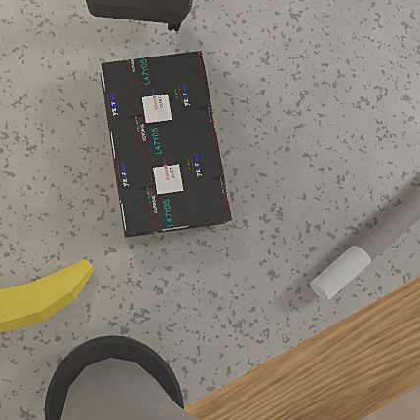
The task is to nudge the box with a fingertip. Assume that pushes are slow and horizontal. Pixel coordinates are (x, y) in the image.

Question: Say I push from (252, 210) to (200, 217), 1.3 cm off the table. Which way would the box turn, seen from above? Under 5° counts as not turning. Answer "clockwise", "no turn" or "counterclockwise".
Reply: clockwise

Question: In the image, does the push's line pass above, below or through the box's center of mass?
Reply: Below it

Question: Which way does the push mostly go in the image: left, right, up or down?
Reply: left
